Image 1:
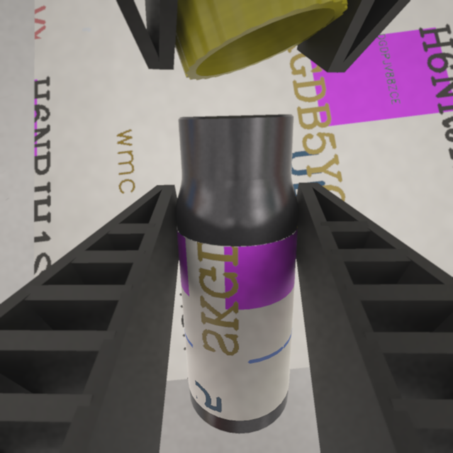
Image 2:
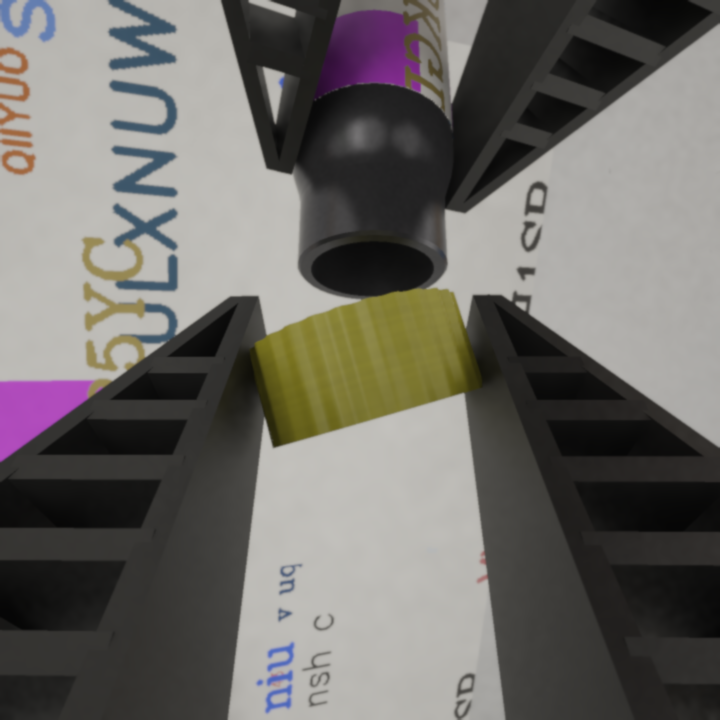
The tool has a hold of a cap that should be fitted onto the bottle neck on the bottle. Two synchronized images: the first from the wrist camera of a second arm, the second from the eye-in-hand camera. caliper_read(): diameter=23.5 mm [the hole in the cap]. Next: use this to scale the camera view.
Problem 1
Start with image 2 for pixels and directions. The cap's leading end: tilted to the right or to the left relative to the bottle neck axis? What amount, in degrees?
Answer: left, 16°
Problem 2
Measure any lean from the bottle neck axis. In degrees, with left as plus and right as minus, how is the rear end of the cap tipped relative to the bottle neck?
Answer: -16°
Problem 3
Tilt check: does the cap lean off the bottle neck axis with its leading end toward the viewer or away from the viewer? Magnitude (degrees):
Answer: toward, 9°
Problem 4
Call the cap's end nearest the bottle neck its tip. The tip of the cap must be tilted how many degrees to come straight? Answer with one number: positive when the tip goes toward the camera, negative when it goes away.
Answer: -9°
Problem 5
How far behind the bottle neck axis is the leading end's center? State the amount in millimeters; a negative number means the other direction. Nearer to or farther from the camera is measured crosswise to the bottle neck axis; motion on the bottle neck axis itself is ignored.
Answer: -5.6
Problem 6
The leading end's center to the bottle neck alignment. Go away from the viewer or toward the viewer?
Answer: away
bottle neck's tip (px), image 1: x=235, y=115
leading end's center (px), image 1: x=261, y=47
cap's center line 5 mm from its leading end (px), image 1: x=252, y=14
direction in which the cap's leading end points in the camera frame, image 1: [0.34, 0.91, 0.25]
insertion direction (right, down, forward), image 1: [0.02, 0.95, 0.32]
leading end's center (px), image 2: x=352, y=327
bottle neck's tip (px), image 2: x=372, y=272
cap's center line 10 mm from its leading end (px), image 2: x=374, y=402
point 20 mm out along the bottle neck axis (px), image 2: x=372, y=407
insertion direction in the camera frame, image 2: [0.01, -0.96, 0.29]
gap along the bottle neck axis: 10.6 mm
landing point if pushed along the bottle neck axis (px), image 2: x=352, y=253
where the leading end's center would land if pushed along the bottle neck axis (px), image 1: x=260, y=114
